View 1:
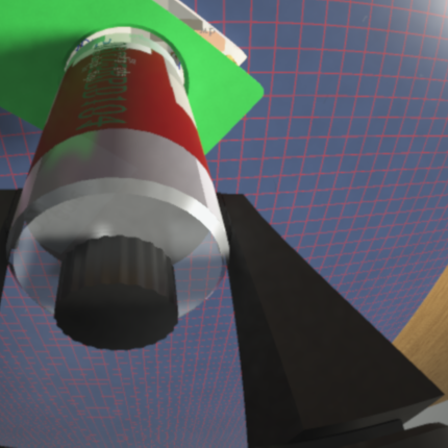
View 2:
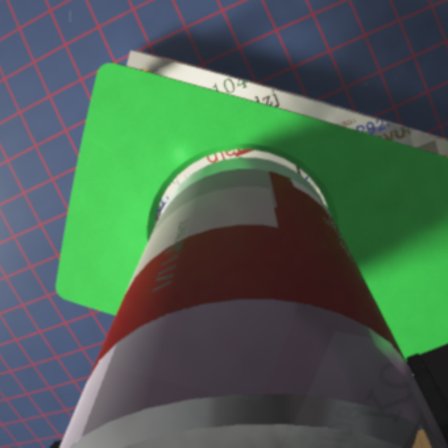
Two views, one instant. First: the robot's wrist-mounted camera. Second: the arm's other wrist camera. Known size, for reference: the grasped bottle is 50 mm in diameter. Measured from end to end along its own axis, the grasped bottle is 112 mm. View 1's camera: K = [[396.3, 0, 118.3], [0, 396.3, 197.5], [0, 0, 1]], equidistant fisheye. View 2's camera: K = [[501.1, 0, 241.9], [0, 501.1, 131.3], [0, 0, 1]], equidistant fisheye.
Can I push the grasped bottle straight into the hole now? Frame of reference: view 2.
Yes. It's lined up and straight, so guide it straight in.
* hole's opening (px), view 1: (123, 86)
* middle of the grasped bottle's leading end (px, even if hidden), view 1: (121, 87)
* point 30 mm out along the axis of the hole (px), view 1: (123, 119)
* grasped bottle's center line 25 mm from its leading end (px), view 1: (121, 114)
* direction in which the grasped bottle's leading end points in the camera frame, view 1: [0.02, -0.63, 0.77]
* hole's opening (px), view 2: (242, 238)
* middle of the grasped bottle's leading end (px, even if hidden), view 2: (245, 240)
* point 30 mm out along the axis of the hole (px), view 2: (243, 285)
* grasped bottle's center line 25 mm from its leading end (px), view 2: (246, 278)
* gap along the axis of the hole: 1.5 mm
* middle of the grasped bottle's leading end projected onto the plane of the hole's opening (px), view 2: (245, 238)
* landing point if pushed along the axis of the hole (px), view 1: (122, 86)

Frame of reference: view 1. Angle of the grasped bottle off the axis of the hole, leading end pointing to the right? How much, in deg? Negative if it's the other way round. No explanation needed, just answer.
0
